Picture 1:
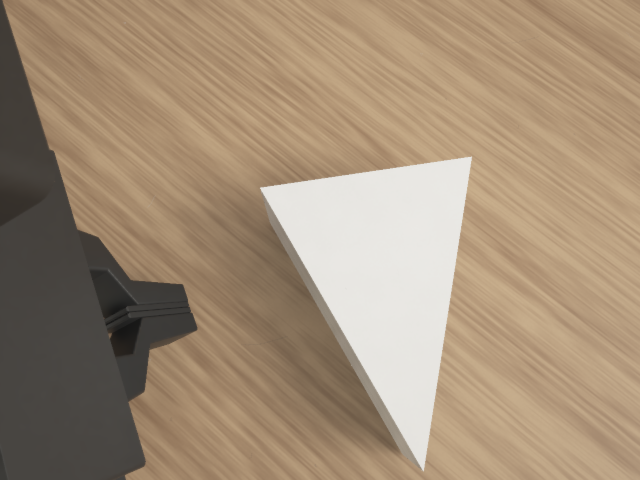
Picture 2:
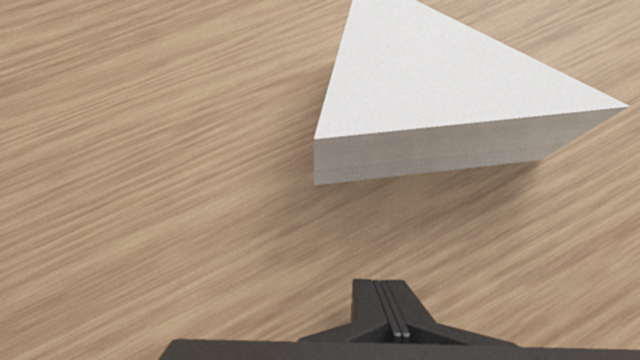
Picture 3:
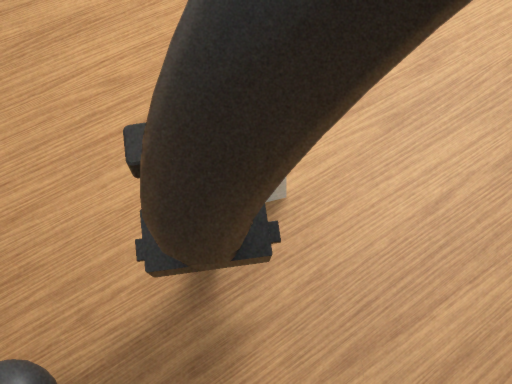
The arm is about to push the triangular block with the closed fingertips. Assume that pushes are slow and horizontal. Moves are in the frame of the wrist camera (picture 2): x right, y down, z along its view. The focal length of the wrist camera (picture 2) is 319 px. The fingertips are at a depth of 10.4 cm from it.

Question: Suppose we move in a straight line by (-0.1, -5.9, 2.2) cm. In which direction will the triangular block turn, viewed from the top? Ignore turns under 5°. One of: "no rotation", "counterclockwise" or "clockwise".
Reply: clockwise

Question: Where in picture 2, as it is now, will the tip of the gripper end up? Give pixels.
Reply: (364, 129)

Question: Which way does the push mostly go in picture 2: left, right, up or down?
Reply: up

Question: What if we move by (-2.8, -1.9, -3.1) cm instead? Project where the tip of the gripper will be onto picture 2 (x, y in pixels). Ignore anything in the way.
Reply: (278, 268)

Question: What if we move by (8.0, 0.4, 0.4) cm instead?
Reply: (608, 306)
